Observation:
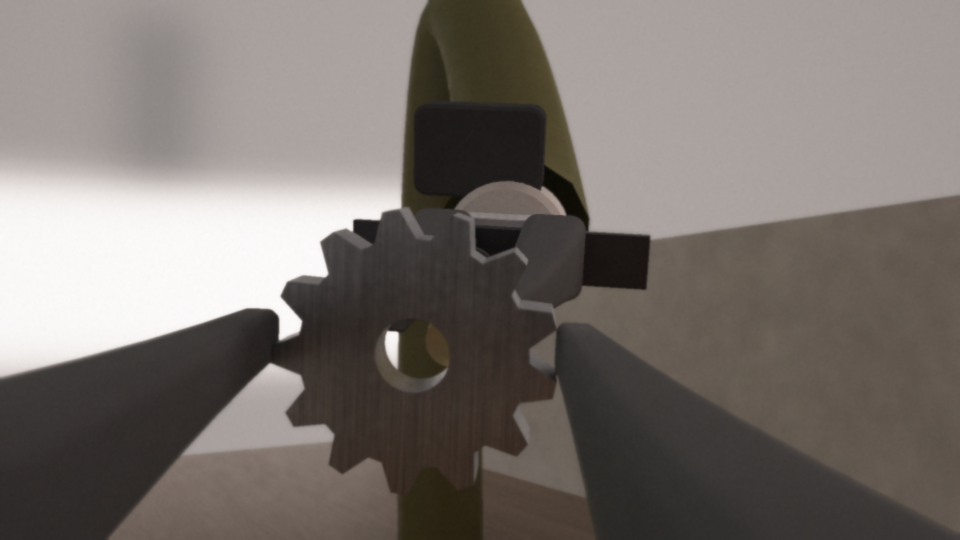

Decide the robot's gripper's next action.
Tilt the held gear's tail end 4° to the right, pivoting on its leading end. Shift the held gear 6 mm to the right. Then guide it straight on.
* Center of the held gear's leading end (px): [420, 344]
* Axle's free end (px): [452, 340]
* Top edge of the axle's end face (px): [452, 314]
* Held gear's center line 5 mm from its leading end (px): [416, 350]
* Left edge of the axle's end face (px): [425, 340]
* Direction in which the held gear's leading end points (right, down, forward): [0.09, -0.13, 0.99]
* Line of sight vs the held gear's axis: 16°
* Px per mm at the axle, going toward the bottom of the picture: 4.9
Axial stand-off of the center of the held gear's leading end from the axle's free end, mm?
Unclear from nearly end-on: probably 0 to 7 mm. A side view would help.
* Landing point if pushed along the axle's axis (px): [421, 341]
